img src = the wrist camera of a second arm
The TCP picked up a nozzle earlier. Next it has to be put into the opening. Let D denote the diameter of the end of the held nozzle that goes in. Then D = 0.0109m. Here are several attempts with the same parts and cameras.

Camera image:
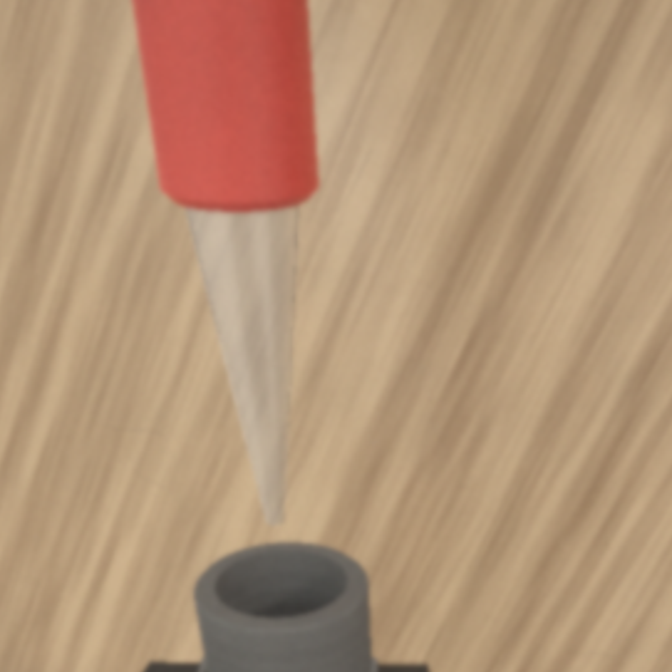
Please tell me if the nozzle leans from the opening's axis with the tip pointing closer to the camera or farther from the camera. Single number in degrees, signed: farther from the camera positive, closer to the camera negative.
0

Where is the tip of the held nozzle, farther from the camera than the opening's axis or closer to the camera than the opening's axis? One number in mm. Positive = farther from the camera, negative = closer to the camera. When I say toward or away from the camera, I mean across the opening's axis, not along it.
0.0

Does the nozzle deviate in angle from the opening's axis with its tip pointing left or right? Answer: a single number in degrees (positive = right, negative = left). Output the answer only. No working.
0
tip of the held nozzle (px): (275, 520)
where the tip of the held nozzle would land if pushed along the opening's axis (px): (281, 582)

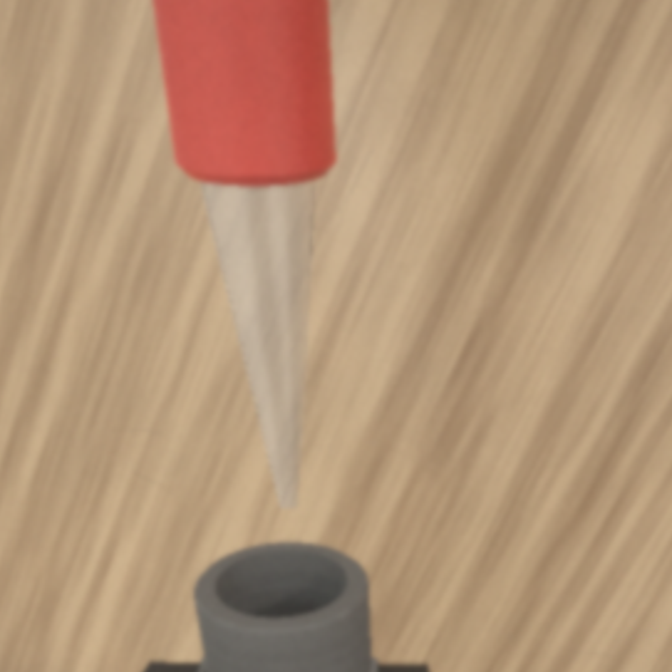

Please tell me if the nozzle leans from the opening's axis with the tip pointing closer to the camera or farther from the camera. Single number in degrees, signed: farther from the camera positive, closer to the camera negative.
0

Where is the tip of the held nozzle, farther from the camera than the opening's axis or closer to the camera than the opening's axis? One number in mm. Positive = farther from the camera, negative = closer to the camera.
-0.4

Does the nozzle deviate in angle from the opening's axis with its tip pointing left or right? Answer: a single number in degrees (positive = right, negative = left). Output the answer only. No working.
0
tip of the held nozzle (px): (288, 504)
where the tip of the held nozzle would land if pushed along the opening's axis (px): (296, 582)

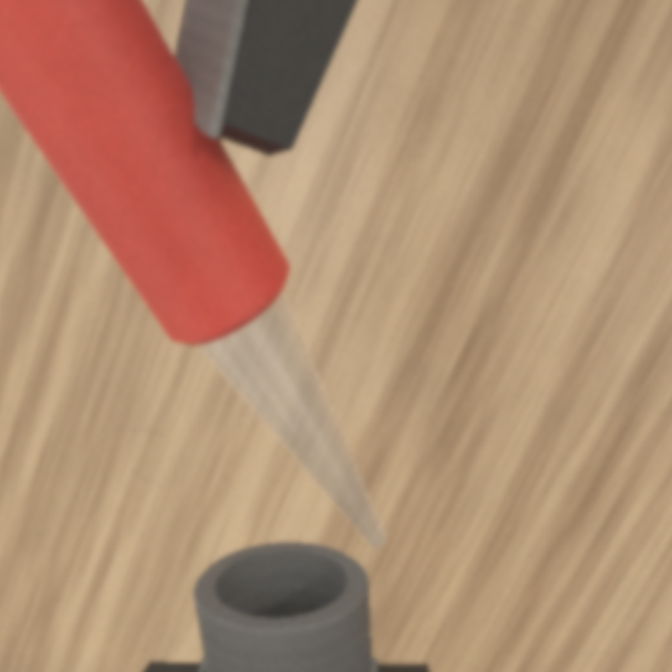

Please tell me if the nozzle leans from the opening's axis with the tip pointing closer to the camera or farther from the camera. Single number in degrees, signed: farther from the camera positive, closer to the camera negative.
+7

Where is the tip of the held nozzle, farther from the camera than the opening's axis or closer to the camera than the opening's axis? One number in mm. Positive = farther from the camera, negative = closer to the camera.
+7.8

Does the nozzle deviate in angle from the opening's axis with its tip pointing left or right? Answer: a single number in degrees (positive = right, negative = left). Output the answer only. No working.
+26
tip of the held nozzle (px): (378, 541)
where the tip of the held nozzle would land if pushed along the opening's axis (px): (378, 546)
